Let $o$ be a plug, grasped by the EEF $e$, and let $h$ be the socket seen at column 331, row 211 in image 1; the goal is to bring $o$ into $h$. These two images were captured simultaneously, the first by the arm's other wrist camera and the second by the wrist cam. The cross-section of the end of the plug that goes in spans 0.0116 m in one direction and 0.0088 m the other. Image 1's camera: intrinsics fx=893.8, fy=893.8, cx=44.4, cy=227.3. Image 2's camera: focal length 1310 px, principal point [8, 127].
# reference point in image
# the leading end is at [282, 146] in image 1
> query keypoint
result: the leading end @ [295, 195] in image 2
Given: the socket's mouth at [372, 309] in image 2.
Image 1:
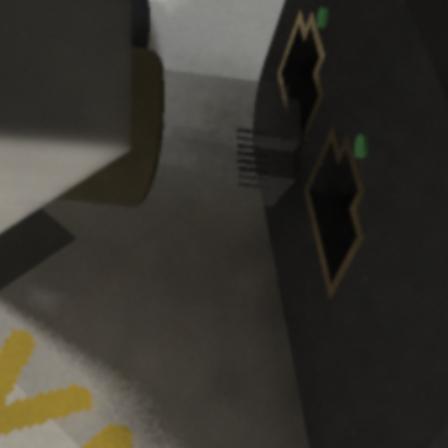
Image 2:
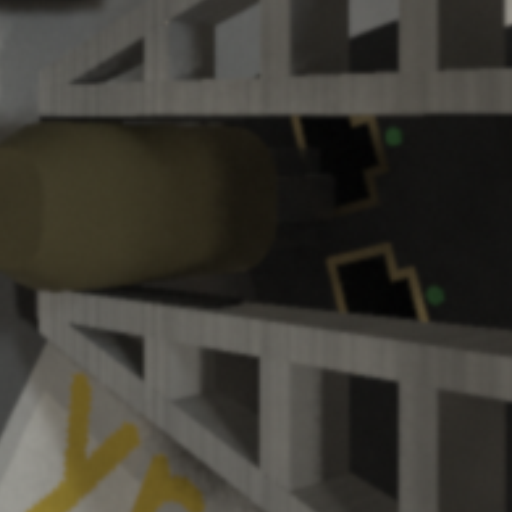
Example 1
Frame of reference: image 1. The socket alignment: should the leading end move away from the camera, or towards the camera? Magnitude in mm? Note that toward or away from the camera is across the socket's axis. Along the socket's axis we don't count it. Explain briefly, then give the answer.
Image 1: leading end at [282, 146], socket at [331, 211]
Image 2: leading end at [295, 195], socket at [372, 309]
Let g be the gap along the axis, d the offset away from image 1's camera, and s the offset downward in image 1
s ≈ -6.2 mm
In image 1 it looks 5.7 mm out along the axis: 0.94 g + 0.35 d + 0.01 s = 5.7
In image 2 it looks -14.9 mm across the axis (down is positive): -0.69 d + 0.73 s = -14.9
Solving: g = 0.5 mm, d = 15.0 mm
=> towards, 15.0 mm

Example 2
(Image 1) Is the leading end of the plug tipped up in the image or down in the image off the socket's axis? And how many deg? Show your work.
Leading end at [282, 146]
10 mm back along its center line: [193, 135]
If it were straight, that would be at [192, 139]
The difference has a component of 3.6 px up in the image
At about 9.24 px/mm, that's 3.6 / 9.24 = 0.4 mm
Its back end leans asin(0.4 / 10) = 2° that way, so its leading end points down in the image
=> down, 2 degrees

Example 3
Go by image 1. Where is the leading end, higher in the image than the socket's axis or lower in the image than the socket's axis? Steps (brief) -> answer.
Leading end at [282, 146], socket at [331, 211]
Gap along the axis ≈ 0.5 mm
Pushed straight in, it lands at [287, 146]
Its miss has a component of 61.2 px up in the image
Scale that way ≈ 9.89 px/mm
Offset = 61.2 / 9.89 = 6.2 mm
=> higher

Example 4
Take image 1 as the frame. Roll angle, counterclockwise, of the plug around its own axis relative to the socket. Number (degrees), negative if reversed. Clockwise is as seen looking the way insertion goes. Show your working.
Across its leading end, its midline runs from [280, 101] to [285, 193]
Matched to the socket, that would run from [274, 110] to [291, 184]
So it's rolled about 16° clockwise
=> -16

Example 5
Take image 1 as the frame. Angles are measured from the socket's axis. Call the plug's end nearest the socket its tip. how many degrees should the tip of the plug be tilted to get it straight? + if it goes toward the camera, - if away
+2°

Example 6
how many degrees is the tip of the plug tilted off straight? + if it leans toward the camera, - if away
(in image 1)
-2°

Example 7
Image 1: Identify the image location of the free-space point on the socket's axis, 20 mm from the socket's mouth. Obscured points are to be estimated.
[118, 196]

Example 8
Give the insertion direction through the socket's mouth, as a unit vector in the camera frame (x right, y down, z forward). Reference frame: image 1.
[1.00, 0.07, 0.05]

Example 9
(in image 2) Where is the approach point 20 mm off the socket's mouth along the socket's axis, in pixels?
[269, 327]

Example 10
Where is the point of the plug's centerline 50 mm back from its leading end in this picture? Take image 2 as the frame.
[12, 208]

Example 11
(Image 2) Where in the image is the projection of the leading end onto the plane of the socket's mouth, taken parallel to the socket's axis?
[298, 195]

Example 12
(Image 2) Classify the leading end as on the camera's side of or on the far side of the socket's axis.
far side

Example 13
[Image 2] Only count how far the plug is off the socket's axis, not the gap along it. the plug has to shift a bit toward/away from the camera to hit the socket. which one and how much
toward, 8.0 mm
